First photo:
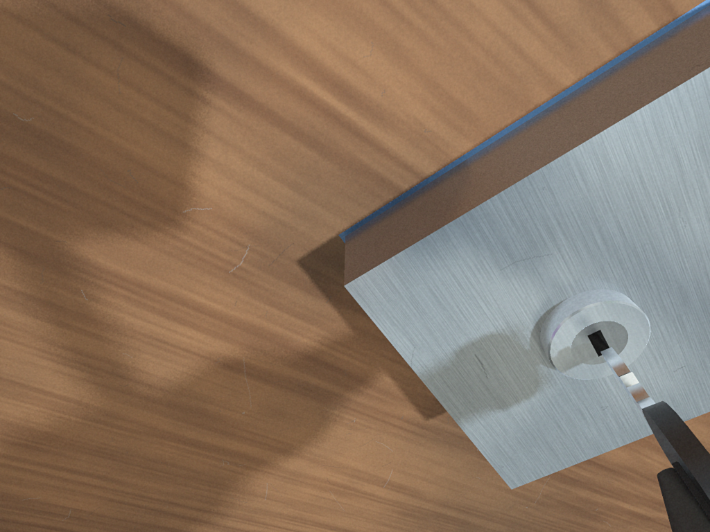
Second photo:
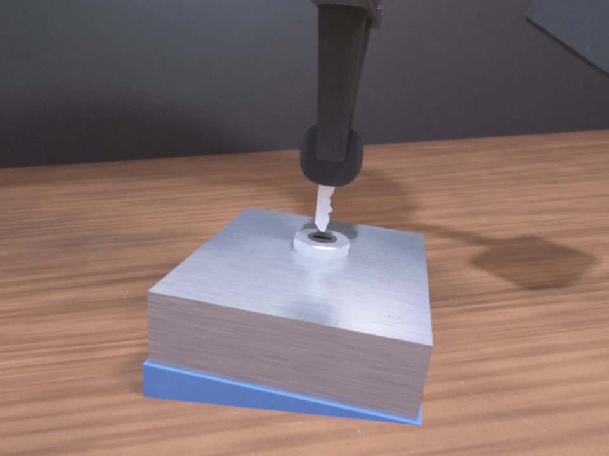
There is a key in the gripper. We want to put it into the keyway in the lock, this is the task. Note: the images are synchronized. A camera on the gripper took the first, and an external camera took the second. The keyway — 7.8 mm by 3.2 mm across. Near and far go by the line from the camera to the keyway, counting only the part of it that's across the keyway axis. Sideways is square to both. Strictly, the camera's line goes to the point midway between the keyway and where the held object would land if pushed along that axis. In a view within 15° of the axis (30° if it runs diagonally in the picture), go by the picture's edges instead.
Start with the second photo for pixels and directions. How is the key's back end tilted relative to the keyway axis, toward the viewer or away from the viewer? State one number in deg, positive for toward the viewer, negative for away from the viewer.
-2
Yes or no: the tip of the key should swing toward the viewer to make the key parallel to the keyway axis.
no
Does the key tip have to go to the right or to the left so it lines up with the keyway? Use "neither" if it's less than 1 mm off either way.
neither
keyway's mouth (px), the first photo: (599, 343)
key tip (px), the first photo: (607, 352)
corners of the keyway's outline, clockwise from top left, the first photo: (587, 335), (600, 329), (611, 350), (598, 356)
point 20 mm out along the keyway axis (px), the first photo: (650, 407)
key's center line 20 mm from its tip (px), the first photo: (659, 422)
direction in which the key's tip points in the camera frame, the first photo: [0.02, -0.50, 0.87]
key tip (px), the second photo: (322, 230)
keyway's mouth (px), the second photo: (322, 237)
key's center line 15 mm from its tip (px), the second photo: (326, 196)
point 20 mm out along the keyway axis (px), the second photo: (327, 193)
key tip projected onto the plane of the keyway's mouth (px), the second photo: (322, 237)
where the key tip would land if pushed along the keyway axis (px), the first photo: (600, 343)
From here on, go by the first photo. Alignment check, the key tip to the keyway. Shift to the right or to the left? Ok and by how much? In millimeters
0.2 mm left
